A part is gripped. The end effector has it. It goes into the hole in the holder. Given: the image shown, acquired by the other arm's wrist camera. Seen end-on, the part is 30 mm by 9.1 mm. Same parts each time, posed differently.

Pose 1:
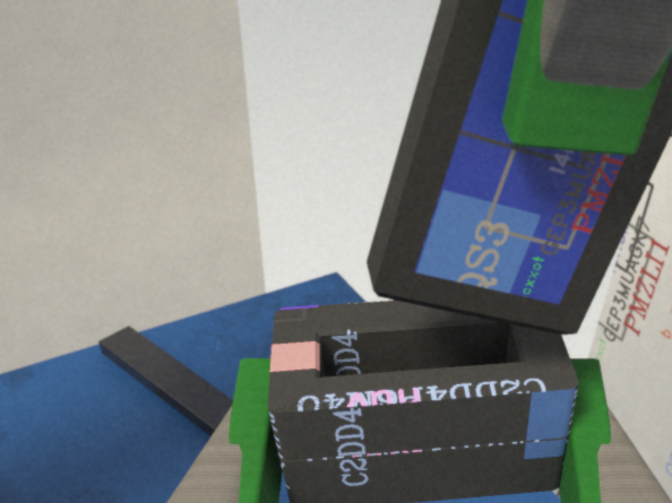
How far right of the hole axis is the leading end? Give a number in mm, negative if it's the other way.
7.7

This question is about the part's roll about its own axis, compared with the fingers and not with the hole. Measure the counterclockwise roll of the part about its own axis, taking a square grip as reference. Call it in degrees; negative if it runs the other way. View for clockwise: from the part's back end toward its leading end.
1

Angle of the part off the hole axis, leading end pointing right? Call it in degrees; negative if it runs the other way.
-18

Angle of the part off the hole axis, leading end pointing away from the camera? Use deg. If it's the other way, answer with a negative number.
-12

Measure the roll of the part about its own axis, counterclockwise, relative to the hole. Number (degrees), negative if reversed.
2

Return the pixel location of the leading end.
(469, 305)

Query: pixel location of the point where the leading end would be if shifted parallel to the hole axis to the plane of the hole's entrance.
(467, 368)

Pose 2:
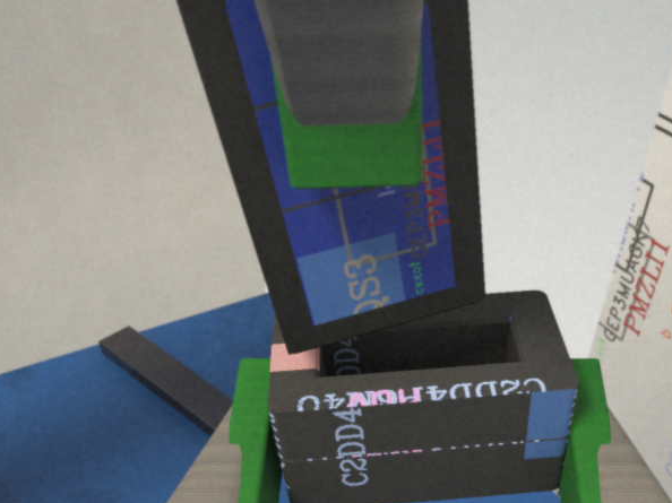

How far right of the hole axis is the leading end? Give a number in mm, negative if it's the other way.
-5.3

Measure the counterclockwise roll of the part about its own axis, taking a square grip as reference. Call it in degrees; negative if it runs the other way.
15

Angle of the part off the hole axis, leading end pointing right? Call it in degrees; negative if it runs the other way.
5

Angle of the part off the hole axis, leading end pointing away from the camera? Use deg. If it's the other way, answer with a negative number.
1

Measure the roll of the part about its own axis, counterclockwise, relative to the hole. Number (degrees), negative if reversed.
12

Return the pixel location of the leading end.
(382, 314)

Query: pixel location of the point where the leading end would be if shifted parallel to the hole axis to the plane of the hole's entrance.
(384, 350)

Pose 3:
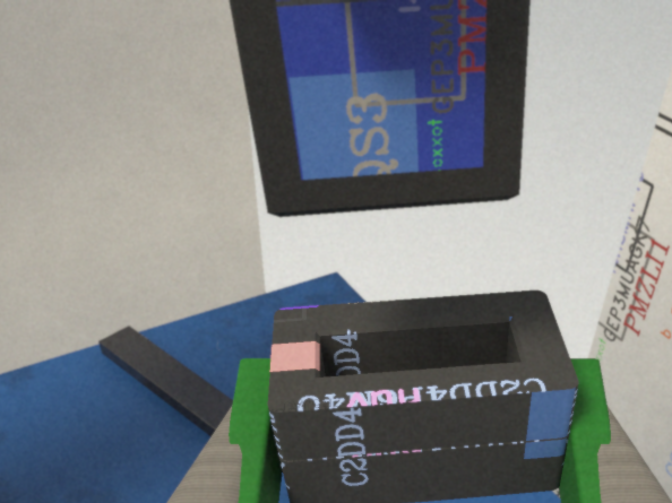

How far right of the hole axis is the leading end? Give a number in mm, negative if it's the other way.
-2.8

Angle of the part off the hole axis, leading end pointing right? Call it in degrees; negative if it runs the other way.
1

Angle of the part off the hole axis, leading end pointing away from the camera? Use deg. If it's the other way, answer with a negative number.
-4

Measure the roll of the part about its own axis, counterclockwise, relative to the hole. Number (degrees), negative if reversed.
0

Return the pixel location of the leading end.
(392, 197)

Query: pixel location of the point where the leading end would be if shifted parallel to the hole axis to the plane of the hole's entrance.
(401, 372)

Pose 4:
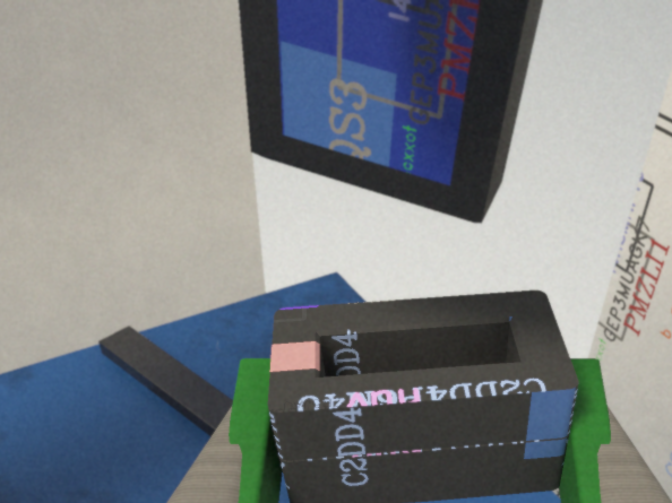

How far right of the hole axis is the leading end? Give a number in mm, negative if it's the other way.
-4.7

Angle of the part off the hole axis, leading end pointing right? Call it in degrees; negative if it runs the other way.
-7

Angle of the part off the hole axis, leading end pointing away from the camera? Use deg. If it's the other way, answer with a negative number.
8

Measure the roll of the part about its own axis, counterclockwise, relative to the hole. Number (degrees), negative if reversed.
-25

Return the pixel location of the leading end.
(377, 175)

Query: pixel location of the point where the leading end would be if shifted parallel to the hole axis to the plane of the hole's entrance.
(388, 360)

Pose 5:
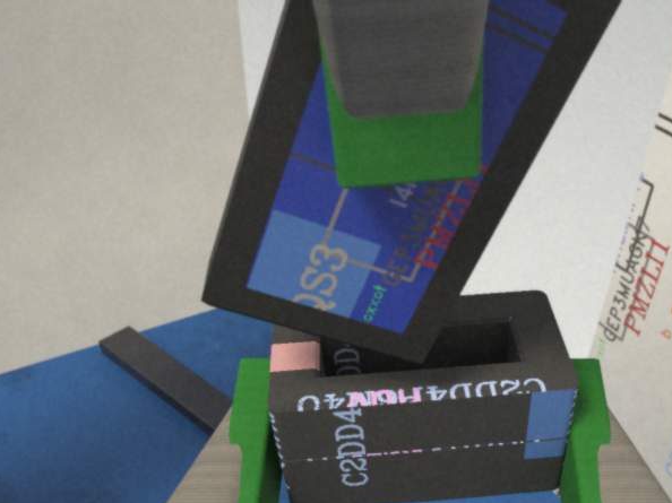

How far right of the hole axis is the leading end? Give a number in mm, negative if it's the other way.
-14.7

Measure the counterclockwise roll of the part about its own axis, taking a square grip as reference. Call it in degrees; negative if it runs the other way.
0

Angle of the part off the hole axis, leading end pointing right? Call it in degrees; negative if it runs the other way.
-25

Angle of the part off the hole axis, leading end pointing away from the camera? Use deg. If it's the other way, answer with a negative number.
-2

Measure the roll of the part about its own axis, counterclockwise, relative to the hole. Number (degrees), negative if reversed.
0

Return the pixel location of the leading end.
(314, 320)

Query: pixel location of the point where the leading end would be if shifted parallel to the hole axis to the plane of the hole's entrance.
(325, 392)

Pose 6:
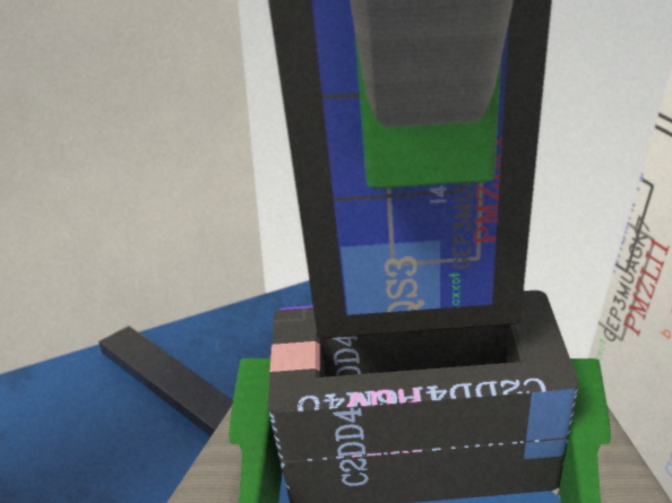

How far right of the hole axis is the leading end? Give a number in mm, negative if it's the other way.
0.0

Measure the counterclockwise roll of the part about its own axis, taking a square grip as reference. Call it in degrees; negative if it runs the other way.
0

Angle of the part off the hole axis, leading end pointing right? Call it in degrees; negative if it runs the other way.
0

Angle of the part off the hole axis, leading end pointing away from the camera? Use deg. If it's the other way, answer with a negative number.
0

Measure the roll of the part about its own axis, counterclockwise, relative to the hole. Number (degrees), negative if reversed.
0

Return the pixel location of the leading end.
(417, 317)

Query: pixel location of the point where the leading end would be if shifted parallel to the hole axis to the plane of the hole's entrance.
(418, 345)

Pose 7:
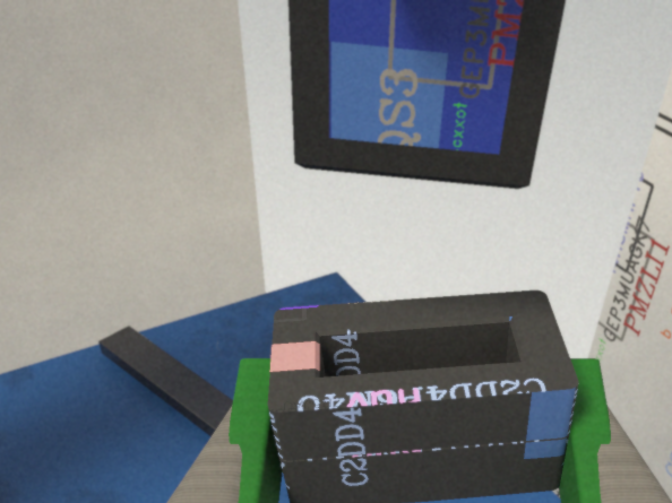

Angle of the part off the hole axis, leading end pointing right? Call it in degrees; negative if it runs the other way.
-6

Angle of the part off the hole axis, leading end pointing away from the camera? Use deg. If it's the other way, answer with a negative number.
-1

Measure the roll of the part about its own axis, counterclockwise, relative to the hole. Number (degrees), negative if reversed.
-8

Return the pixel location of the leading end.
(413, 167)

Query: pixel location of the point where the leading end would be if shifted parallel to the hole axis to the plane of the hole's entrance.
(417, 337)

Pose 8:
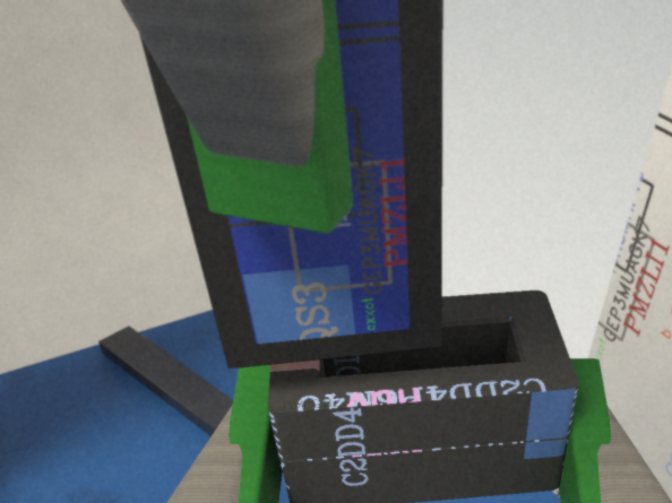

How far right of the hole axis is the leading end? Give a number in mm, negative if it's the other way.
-12.4

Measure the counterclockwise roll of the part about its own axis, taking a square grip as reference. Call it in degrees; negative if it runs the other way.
27

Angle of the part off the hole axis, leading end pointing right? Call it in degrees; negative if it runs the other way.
0

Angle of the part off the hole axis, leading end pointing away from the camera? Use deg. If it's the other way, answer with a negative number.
0

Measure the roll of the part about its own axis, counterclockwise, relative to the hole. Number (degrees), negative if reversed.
2

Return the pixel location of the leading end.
(335, 343)

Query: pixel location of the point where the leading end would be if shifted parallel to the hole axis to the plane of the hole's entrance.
(339, 374)
